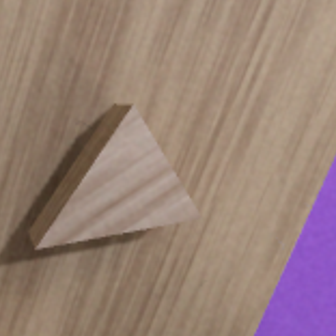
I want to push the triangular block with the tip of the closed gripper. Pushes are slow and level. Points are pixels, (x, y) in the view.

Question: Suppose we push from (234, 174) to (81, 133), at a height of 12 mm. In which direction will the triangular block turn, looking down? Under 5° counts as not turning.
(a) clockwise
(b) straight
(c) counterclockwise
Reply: c

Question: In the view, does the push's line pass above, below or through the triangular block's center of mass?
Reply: Above it

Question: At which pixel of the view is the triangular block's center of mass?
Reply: (113, 186)
